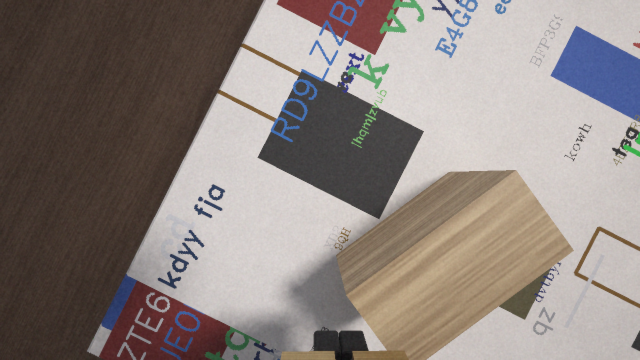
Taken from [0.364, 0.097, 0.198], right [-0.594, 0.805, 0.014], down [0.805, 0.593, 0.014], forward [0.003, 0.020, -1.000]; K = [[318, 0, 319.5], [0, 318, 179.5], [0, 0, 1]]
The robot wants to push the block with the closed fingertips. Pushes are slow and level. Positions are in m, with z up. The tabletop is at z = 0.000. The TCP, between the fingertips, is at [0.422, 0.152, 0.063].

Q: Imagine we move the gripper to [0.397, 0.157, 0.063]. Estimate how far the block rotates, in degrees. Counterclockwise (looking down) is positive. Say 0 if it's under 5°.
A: 0
